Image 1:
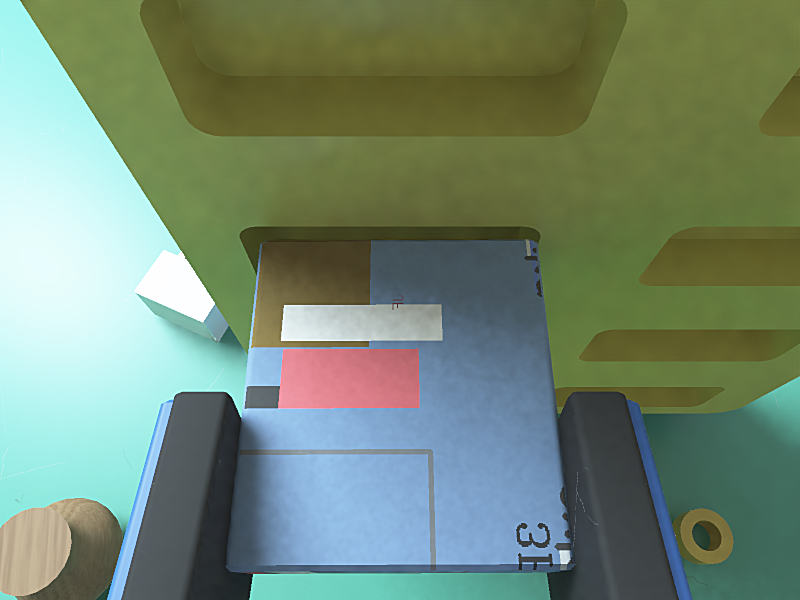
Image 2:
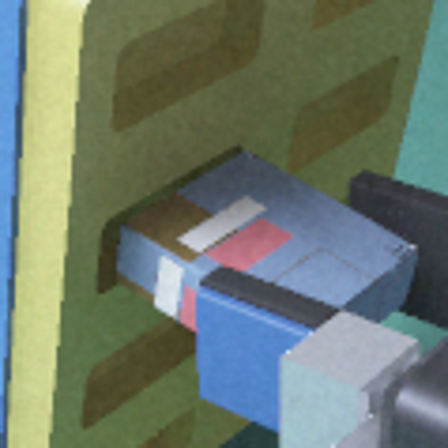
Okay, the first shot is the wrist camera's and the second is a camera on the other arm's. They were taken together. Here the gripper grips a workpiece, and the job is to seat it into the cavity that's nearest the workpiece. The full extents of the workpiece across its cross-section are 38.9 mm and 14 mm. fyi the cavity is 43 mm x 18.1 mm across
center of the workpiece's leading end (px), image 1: (399,262)
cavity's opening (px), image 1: (390,258)
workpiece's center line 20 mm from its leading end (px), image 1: (399,392)
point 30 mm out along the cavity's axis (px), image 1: (389,459)
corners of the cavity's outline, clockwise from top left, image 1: (234,226), (544,226), (521,285), (261,285)
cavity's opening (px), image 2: (172,217)
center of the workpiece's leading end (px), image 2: (181,212)
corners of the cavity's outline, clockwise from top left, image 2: (101,222), (244,140), (232,212), (94,299)
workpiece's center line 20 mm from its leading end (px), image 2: (263,261)
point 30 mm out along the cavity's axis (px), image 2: (294,291)
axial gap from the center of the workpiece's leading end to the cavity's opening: 1.3 mm
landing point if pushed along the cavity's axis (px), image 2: (176,209)
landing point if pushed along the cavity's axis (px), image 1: (399,254)

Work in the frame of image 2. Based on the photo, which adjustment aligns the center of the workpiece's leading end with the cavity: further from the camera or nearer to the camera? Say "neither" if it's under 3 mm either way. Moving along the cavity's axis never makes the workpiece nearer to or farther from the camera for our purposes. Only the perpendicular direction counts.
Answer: neither

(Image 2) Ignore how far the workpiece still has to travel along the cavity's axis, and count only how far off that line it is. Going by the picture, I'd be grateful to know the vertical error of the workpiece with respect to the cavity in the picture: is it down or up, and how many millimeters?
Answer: Up, 1.7 mm

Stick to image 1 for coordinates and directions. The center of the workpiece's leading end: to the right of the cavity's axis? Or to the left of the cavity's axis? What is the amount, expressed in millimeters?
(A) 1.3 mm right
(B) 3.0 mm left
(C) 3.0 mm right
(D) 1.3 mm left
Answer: A

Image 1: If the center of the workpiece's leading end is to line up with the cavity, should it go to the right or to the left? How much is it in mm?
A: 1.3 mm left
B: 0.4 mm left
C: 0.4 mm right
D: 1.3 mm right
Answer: A

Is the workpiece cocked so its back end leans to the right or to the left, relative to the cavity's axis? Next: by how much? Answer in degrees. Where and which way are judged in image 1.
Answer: 0.2 degrees right
